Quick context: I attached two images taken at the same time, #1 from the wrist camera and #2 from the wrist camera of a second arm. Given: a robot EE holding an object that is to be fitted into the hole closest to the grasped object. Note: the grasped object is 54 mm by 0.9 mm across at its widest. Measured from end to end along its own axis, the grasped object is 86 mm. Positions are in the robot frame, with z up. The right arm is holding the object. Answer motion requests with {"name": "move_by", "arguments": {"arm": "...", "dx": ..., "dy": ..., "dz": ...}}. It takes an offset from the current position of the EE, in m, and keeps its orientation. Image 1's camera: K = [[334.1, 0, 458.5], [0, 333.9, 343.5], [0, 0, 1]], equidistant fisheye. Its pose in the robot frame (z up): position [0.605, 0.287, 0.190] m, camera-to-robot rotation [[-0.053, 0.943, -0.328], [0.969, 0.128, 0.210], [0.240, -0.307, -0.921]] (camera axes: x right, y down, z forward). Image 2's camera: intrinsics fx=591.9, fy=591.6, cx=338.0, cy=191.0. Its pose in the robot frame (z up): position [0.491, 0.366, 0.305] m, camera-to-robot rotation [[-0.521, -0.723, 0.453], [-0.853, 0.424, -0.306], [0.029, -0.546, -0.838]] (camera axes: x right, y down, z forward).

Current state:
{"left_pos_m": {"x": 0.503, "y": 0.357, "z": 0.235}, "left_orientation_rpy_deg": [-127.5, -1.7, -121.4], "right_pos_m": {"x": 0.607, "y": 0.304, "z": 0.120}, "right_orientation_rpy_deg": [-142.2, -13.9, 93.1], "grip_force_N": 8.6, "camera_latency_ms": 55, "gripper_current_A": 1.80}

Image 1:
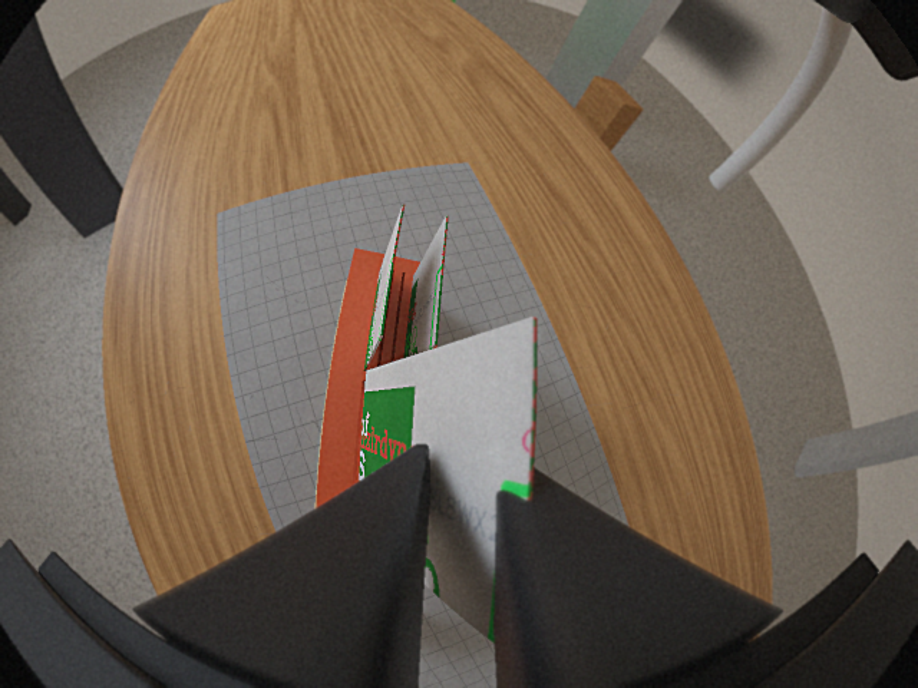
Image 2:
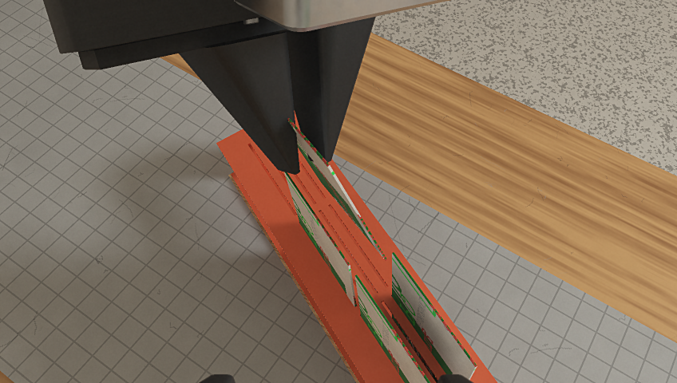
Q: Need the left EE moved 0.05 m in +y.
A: {"name": "move_by", "arguments": {"arm": "left", "dx": 0.000, "dy": 0.050, "dz": 0.000}}
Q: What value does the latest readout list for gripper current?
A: 1.80 A
